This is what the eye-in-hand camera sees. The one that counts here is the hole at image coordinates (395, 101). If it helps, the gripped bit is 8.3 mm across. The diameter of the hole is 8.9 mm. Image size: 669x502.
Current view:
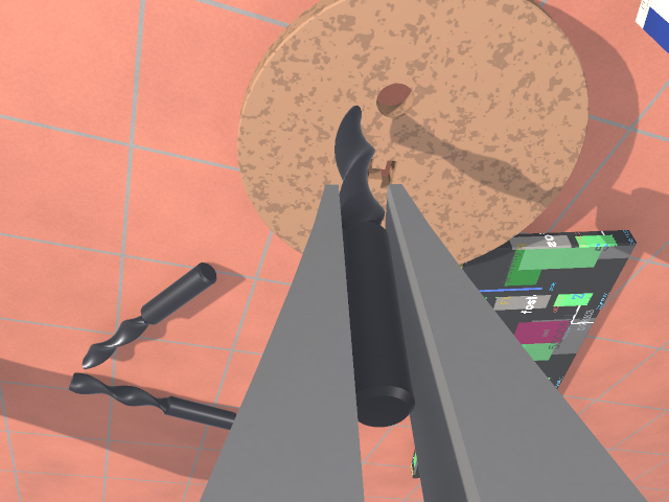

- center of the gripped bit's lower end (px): (351, 122)
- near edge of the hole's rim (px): (392, 83)
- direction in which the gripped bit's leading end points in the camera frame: [-0.03, -0.66, 0.75]
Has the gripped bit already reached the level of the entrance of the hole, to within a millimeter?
no
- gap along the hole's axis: 8 mm
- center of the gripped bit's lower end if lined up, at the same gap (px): (400, 120)
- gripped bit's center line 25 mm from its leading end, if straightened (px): (361, 194)
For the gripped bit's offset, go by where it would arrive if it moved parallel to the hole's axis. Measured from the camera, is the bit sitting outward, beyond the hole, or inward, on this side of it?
Inward
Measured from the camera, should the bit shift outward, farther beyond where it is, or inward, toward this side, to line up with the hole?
Outward
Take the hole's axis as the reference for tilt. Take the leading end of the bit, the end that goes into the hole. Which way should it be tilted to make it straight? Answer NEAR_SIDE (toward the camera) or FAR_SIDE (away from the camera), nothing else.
NEAR_SIDE
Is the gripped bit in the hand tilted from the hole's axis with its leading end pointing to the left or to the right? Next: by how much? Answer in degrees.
1° right
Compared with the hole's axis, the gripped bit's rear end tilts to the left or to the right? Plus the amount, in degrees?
1° left
